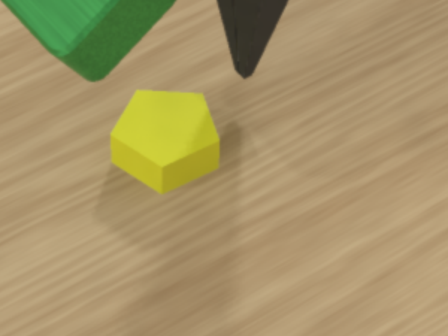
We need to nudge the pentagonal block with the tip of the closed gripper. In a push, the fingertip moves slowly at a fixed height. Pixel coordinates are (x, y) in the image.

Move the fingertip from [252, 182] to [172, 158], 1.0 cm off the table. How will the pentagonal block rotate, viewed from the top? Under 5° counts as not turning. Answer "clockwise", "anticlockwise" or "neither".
clockwise
